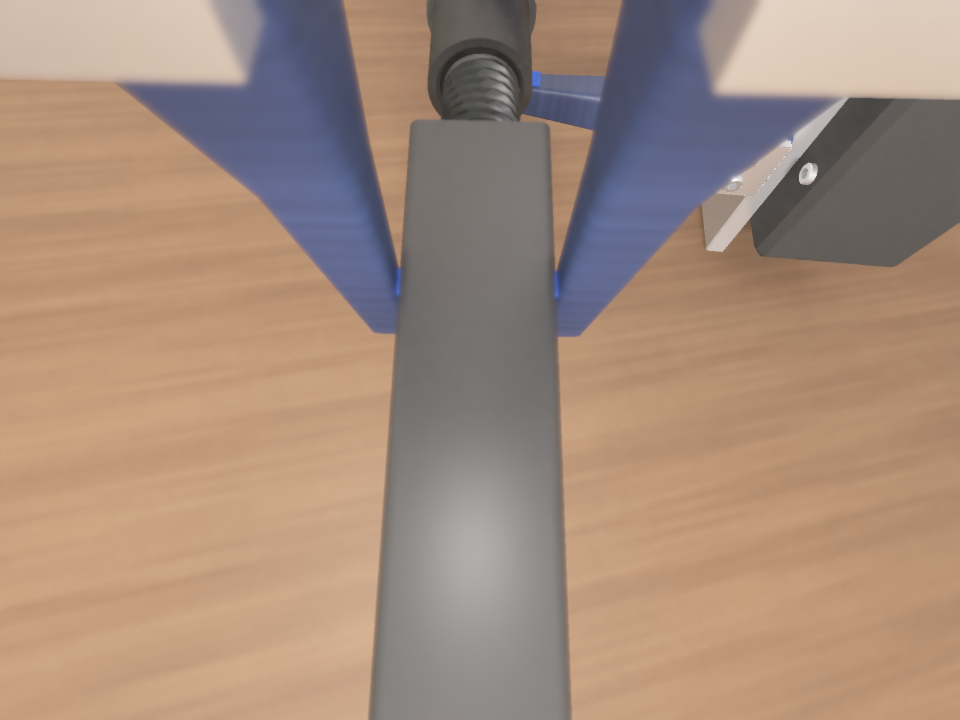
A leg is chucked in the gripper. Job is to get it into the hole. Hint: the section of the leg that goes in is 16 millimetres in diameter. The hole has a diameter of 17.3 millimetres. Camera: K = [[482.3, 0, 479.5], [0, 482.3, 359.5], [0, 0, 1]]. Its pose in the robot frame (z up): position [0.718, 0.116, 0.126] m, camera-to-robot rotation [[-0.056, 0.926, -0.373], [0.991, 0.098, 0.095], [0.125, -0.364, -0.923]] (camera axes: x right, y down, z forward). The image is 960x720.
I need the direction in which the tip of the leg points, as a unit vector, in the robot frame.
[-1.00, -0.04, -0.01]

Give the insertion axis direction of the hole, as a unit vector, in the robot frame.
[-1.00, -0.04, -0.01]

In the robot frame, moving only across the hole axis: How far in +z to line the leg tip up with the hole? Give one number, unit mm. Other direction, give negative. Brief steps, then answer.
Move right ≈ -0.2 mm, along [-0.04, 0.99, 0.11]
Move away from the camera ≈ 2.7 mm, along [0.00, 0.11, -0.99]
z: -0.2 × 0.11 + 2.7 × -0.99 = -2.7 mm
Answer: -2.7

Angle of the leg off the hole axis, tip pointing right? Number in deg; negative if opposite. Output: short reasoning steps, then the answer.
Tip at (480, 88)
50 mm back along its center line: (477, 302)
If it were straight, that would be at (477, 302)
The difference has a component of 0.0 px left
At about 5.99 px/mm, that's 0.0 / 5.99 = 0.0 mm
Its tail end leans asin(0.0 / 50) = 0° that way
Answer: 0

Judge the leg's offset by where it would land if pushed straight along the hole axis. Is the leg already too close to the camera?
Yes

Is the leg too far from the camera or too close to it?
Too close to the camera, by 2.7 mm.

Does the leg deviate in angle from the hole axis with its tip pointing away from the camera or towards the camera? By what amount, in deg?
0°

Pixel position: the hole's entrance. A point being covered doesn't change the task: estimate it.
(480, 90)

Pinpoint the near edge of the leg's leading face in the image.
(481, 54)

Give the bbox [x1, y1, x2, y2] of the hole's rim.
[439, 51, 520, 123]

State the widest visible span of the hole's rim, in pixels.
81

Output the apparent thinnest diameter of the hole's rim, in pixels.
72

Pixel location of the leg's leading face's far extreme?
(480, 117)

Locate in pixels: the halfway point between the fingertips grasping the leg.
(476, 326)

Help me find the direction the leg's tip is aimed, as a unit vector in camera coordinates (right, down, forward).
[0.01, -0.93, 0.38]

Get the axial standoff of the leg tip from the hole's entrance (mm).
2.8

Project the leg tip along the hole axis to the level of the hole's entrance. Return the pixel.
(481, 78)

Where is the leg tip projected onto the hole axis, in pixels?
(479, 99)
